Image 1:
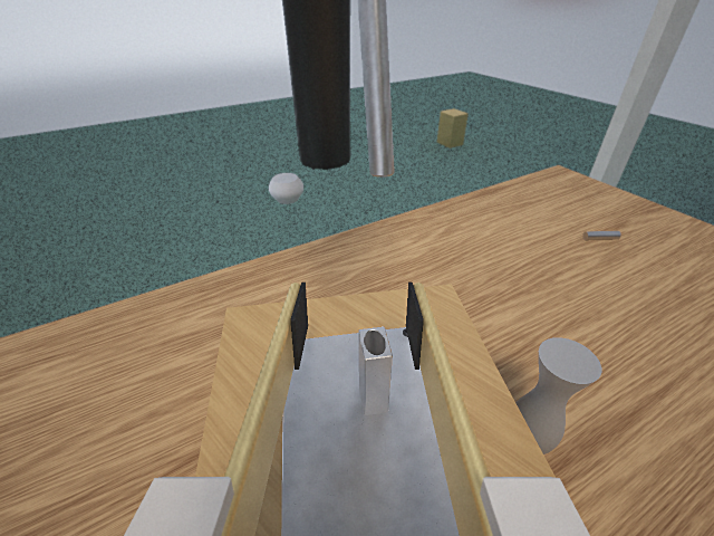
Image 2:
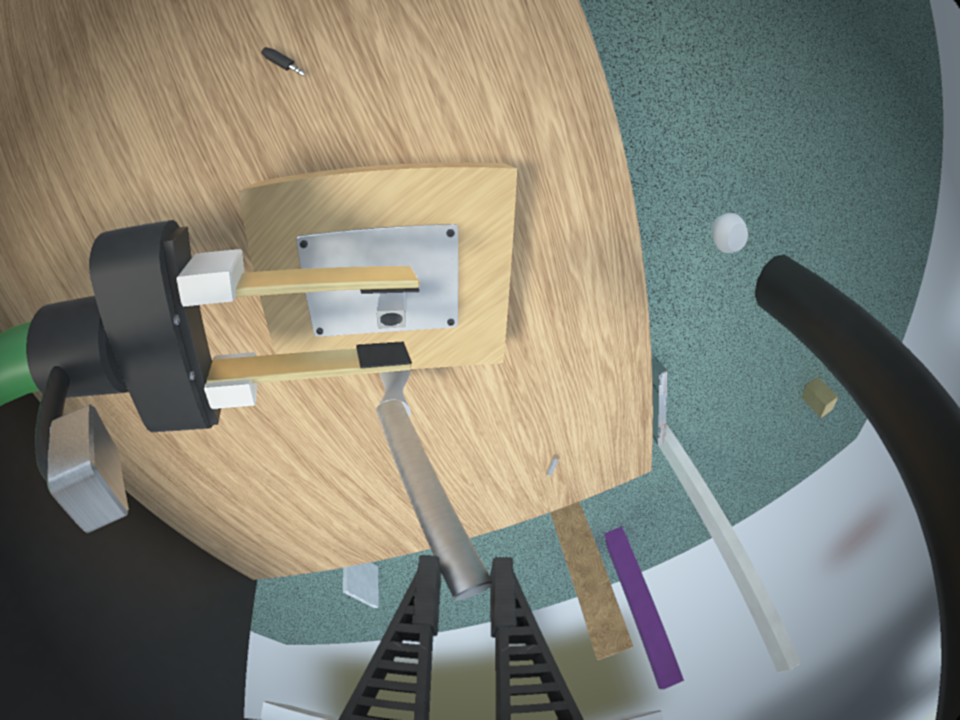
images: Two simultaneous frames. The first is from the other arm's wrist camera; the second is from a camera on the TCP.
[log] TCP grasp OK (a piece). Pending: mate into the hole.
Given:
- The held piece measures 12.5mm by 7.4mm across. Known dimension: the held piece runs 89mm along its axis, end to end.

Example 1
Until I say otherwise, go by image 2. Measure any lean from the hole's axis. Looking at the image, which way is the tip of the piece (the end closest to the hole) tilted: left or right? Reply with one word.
left
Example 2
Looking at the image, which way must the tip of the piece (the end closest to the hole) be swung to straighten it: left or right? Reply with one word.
right
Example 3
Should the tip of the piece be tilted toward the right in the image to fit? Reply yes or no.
yes
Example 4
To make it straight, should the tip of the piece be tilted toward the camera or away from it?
The tip should be tilted 5° toward the camera.
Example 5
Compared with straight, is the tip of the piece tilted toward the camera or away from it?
The tip is tilted 5° away from the camera.
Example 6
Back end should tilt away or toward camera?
away
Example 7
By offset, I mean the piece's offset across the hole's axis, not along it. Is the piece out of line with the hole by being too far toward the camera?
No
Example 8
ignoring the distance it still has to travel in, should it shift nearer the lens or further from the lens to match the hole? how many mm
nearer the lens, 0.8 mm
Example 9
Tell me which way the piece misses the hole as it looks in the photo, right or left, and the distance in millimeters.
Right, 1.7 millimeters
